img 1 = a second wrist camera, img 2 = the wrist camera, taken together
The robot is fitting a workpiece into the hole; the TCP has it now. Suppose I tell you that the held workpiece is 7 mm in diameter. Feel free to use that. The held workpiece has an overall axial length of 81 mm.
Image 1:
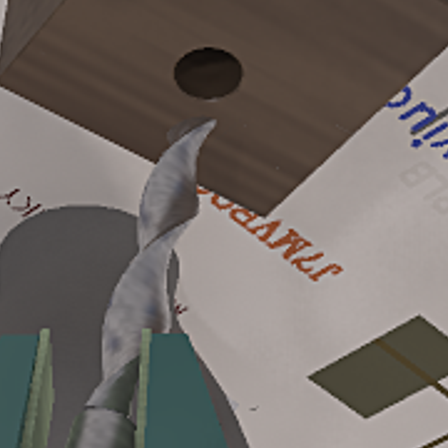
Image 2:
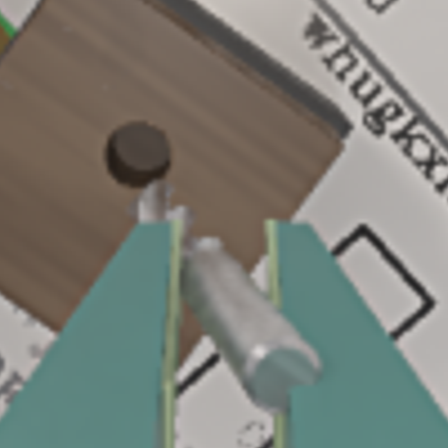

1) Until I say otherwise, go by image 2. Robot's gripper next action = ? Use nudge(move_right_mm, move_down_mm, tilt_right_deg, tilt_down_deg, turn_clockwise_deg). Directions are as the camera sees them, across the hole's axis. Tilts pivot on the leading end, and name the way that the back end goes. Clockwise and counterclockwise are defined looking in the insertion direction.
nudge(-2.3, -4.1, -11, -3, 0)
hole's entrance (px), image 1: (208, 75)
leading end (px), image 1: (191, 128)
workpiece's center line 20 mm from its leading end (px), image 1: (159, 245)
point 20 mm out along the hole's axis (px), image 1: (210, 184)
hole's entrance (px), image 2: (138, 155)
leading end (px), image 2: (149, 199)
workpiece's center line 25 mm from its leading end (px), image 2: (180, 239)
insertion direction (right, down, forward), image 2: [0.00, -0.16, 0.99]
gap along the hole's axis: 14 mm
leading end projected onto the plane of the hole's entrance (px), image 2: (154, 184)
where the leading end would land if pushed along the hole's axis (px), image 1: (191, 52)
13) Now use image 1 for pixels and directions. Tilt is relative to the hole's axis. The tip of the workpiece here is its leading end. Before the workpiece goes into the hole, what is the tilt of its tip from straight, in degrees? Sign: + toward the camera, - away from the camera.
-2.8°
